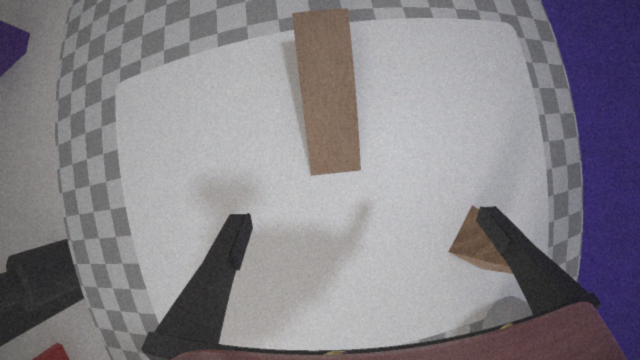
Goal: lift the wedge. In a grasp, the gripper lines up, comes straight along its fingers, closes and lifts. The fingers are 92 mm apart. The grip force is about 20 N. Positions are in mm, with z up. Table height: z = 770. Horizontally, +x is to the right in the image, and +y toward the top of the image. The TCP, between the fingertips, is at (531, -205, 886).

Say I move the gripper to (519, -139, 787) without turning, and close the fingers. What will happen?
It's held firmly, and lifts cleanly.

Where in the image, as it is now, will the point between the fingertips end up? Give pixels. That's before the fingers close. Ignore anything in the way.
(331, 105)
